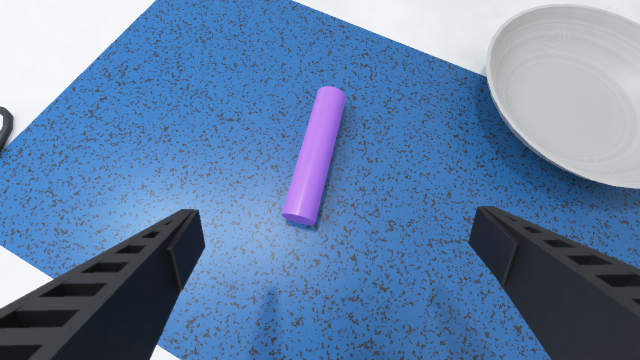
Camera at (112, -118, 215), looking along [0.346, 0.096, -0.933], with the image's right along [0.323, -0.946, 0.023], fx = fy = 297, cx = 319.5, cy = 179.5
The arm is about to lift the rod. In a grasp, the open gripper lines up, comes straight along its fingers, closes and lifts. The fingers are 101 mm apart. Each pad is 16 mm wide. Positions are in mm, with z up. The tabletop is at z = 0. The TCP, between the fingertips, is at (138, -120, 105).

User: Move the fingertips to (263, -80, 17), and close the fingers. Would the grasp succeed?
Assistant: Yes.

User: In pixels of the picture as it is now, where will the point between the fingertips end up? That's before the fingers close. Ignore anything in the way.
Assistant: (329, 89)

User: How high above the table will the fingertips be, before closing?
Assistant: 17 mm
